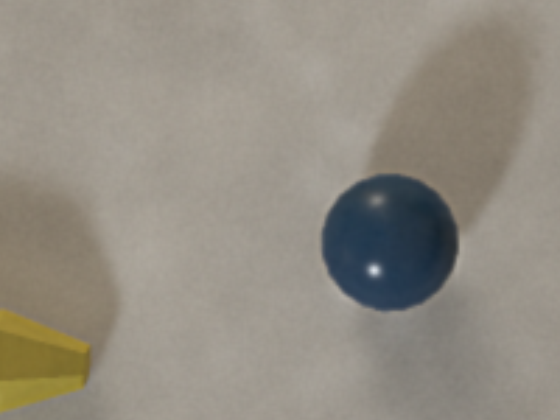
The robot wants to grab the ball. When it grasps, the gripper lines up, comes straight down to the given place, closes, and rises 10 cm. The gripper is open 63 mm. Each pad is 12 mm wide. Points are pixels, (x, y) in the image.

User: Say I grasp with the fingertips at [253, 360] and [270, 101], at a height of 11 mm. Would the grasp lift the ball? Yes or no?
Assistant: No
